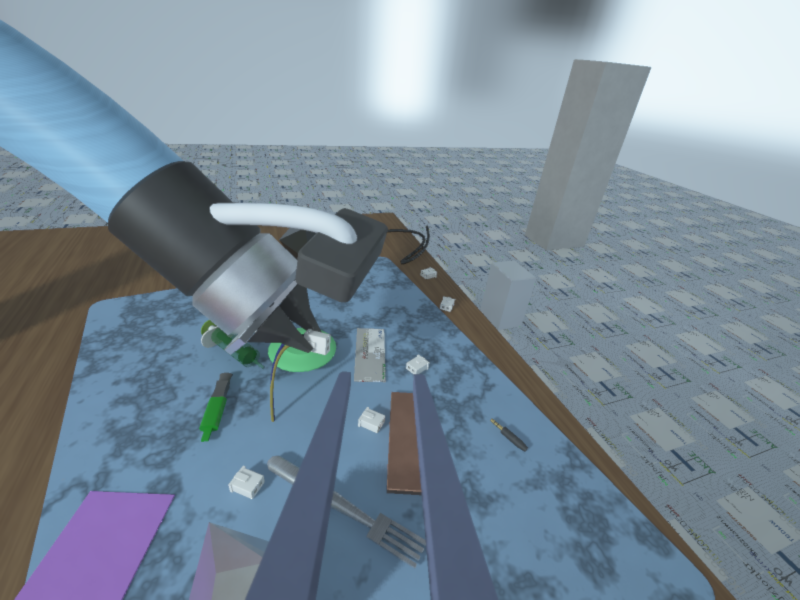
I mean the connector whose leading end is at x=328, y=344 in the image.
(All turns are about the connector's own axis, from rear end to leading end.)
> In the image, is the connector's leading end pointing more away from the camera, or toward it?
toward
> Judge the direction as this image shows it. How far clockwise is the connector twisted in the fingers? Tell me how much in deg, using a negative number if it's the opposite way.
+17
